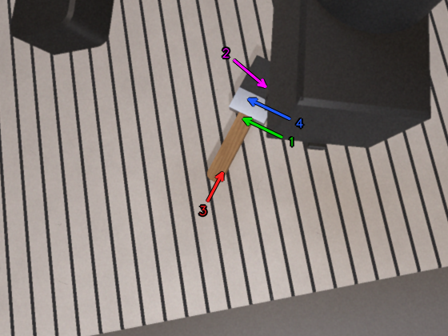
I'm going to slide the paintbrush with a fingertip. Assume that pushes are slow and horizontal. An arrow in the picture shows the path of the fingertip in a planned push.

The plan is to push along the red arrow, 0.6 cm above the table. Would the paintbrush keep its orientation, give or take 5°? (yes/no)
yes
